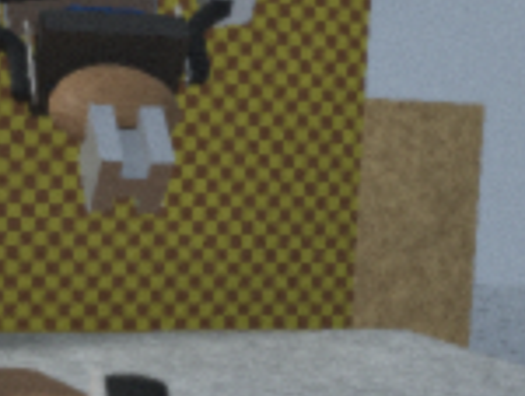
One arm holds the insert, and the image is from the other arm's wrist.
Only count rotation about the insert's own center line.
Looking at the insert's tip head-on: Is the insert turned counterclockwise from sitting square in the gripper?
no
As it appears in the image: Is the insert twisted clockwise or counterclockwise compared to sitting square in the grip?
clockwise
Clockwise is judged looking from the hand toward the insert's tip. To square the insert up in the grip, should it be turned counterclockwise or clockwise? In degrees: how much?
11 degrees clockwise
